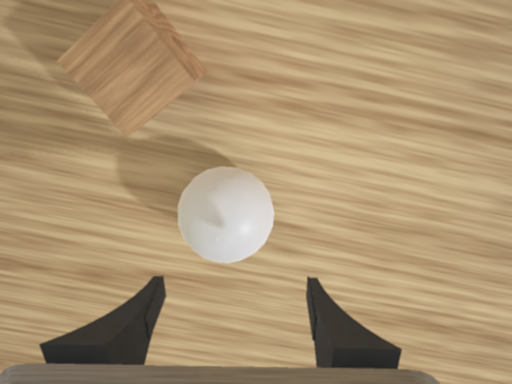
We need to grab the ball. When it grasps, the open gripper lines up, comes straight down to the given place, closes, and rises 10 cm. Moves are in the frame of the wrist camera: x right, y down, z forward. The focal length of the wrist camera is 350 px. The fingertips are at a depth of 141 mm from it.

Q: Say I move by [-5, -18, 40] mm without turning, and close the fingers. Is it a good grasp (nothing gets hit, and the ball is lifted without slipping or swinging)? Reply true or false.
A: false

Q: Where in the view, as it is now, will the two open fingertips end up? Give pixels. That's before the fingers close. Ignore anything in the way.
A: [175, 231] and [285, 231]

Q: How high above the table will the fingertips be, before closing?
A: 44 mm
